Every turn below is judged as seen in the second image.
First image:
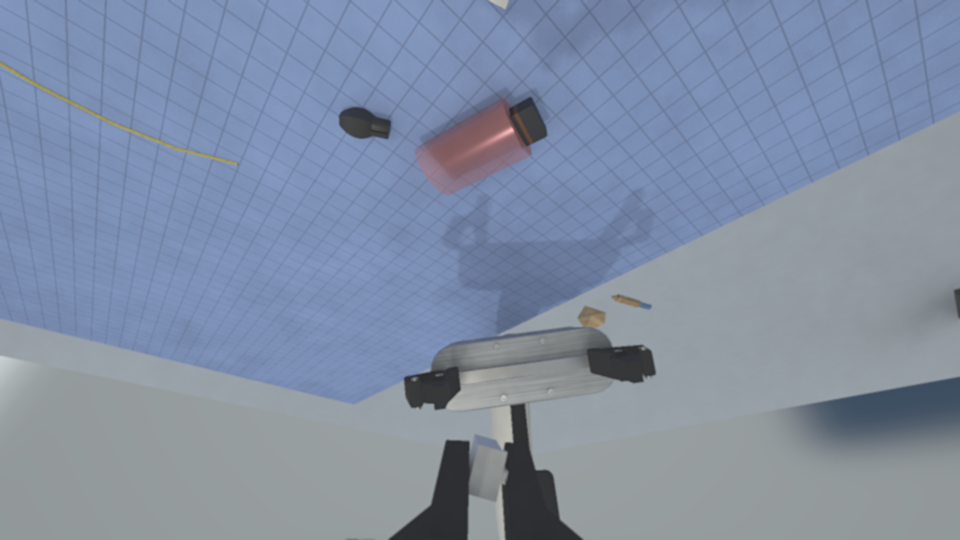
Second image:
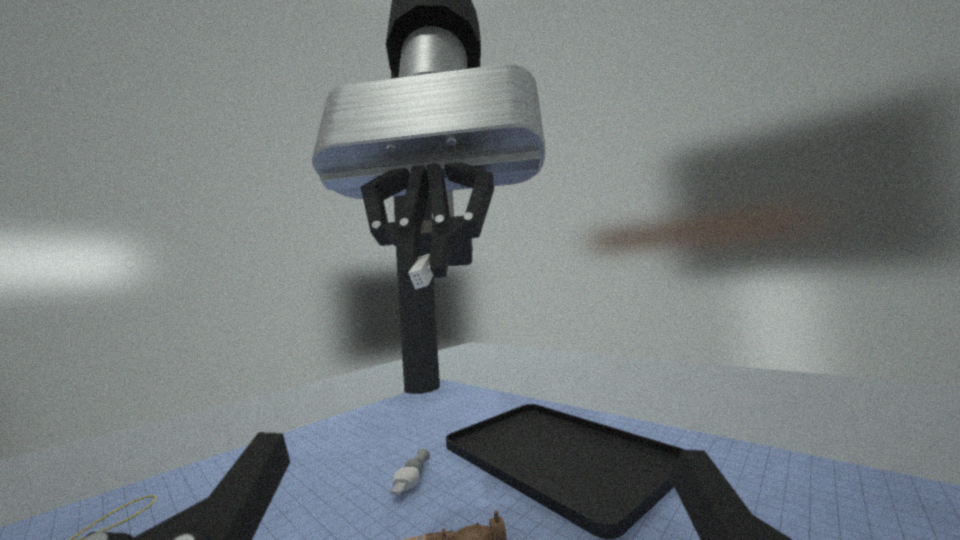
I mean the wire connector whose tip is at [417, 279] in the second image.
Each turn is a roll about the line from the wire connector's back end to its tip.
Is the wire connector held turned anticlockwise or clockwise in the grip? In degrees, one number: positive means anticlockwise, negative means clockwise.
+12
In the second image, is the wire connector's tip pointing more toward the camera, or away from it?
toward
